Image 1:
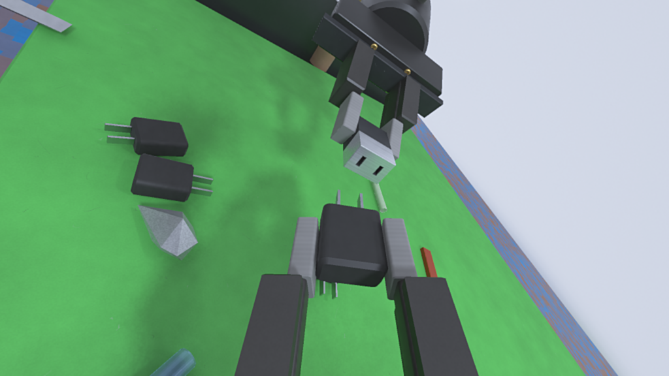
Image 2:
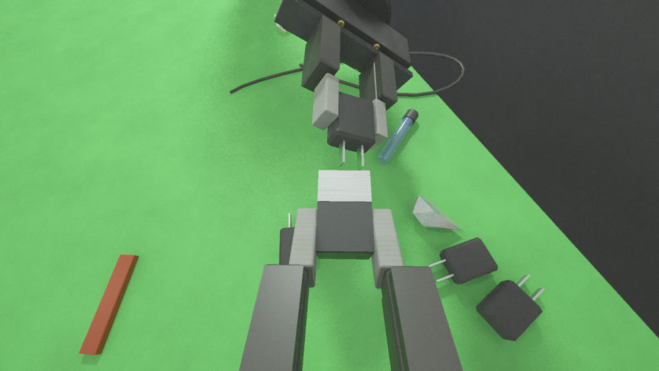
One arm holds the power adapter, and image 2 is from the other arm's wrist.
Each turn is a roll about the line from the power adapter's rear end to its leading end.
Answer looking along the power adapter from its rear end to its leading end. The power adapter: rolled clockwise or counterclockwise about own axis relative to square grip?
clockwise
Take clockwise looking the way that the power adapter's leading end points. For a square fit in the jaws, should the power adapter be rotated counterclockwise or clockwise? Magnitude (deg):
11° counterclockwise
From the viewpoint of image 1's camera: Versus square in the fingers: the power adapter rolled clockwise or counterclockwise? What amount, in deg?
11° clockwise
